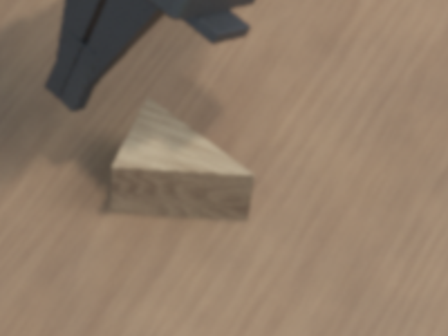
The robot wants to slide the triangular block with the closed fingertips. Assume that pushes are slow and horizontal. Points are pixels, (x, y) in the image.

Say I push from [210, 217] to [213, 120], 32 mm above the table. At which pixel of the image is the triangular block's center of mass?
[169, 169]

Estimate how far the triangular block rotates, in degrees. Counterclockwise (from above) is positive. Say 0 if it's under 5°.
68
